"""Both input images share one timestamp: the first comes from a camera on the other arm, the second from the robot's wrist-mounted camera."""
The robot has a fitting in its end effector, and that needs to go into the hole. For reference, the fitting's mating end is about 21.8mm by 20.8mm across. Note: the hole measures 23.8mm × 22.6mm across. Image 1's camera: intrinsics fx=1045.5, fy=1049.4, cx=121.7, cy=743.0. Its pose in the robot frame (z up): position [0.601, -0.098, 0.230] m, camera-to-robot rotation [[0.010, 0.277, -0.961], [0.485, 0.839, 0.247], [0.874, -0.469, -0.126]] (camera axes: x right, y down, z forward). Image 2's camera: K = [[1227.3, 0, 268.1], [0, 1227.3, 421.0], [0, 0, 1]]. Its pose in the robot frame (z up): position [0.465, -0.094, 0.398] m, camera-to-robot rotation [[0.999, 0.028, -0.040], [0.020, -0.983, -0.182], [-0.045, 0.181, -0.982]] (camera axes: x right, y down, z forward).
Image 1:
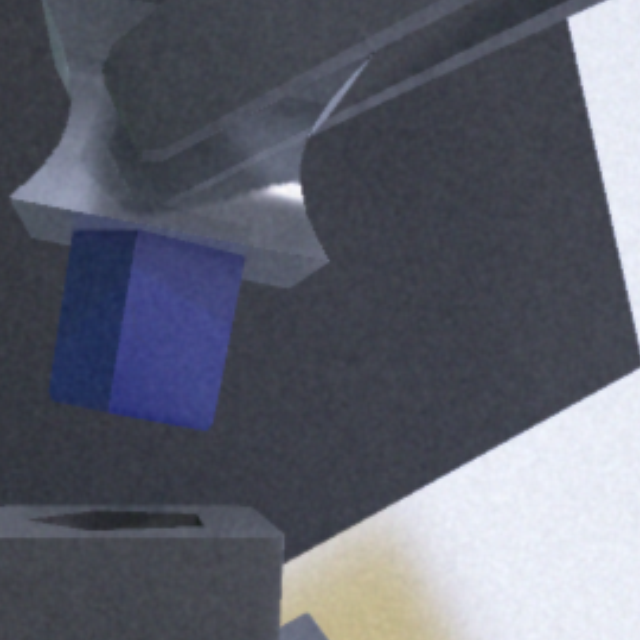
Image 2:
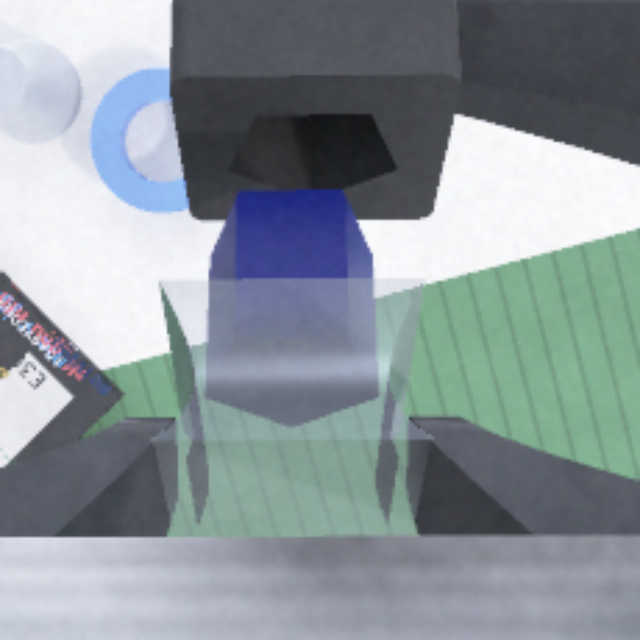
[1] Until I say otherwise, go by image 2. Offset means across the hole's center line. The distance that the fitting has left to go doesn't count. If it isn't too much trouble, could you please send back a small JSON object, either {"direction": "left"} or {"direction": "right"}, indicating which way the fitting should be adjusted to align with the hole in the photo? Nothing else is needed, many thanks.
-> {"direction": "right"}

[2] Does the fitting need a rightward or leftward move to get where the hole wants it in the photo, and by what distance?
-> Rightward, 3 mm

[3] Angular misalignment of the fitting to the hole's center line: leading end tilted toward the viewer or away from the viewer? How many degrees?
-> 10° away

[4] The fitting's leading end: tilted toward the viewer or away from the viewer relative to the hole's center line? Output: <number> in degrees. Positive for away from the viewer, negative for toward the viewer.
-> 10

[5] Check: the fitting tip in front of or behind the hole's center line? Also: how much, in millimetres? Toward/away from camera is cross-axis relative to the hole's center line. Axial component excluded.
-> 2 mm in front

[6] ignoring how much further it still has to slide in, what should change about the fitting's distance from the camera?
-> make it farther
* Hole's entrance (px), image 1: [122, 519]
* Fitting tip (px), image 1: [135, 416]
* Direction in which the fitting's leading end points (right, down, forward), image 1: [-0.18, 0.93, 0.31]
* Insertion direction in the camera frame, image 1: [0.00, 0.95, 0.31]
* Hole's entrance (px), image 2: [313, 155]
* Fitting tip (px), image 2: [291, 233]
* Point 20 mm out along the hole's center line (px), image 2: [314, 289]
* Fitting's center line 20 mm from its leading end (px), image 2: [291, 362]
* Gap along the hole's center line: 13 mm
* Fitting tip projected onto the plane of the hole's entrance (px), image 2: [290, 149]
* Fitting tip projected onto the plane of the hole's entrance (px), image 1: [135, 517]
